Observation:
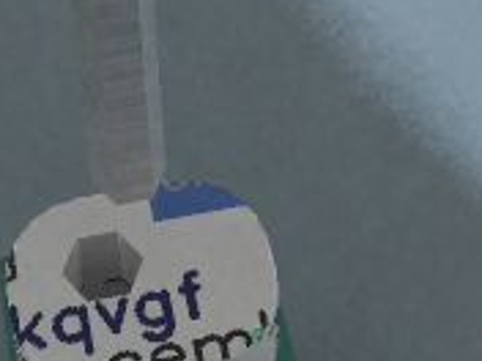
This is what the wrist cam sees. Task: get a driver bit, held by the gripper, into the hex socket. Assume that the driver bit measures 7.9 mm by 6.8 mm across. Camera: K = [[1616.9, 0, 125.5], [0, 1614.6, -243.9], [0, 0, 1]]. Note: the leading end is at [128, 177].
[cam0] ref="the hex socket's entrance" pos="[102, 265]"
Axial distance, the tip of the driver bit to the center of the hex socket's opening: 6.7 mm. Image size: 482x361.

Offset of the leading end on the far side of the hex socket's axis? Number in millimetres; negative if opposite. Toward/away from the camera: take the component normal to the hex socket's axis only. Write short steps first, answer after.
Leading end at [128, 177], hex socket at [102, 265]
Gap along the axis ≈ 6.7 mm
Pushed straight in, it lands at [132, 213]
Its miss has a component of 48.4 px farther from the camera
Scale that way ≈ 8.27 px/mm
Offset = 48.4 / 8.27 = 5.9 mm
So: 5.9
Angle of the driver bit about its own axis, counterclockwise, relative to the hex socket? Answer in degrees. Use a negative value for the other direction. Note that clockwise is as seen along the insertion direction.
1
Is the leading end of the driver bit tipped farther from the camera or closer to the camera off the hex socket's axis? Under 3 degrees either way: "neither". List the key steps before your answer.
Leading end at [128, 177]
20 mm back along its center line: [117, 55]
If it were straight, that would be at [117, 55]
The difference has a component of 0.0 px closer to the camera
At about 8.18 px/mm, that's 0.0 / 8.18 = 0.0 mm
Its rear end leans asin(0.0 / 20) = 0° that way
So: neither
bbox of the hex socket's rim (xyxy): [63, 232, 142, 301]
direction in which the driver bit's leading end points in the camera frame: [0.06, 0.76, 0.65]
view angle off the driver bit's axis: 35 degrees
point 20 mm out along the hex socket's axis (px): [89, 151]
